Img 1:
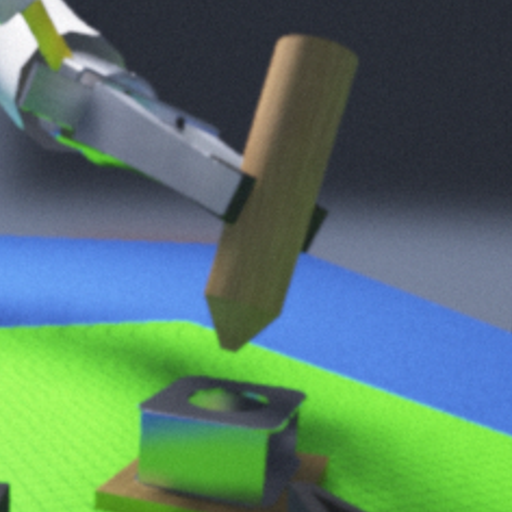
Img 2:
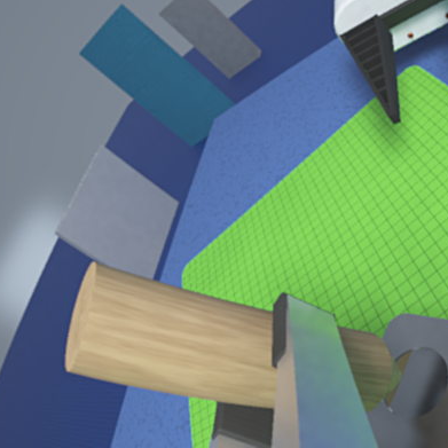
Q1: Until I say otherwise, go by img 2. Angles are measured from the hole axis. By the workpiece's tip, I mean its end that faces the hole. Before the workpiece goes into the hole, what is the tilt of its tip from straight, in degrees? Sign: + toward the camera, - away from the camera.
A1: +7°
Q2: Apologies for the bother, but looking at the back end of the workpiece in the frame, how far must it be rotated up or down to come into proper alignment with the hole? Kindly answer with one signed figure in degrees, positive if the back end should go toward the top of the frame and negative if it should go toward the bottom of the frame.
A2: +15°
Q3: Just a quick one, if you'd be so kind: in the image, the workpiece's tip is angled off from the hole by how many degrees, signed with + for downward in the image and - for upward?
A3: -15°
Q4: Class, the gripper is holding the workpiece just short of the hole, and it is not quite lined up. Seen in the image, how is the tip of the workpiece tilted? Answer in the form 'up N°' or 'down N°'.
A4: up 15°
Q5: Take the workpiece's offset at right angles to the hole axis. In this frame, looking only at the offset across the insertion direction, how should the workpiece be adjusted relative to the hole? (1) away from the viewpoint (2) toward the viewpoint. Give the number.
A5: 1
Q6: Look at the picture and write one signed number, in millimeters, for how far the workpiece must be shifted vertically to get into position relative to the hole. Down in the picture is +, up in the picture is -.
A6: -2 mm
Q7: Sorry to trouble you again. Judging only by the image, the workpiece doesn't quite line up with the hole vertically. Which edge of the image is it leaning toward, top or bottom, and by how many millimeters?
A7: Bottom, 2 mm
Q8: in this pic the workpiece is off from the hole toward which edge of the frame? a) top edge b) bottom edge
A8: b
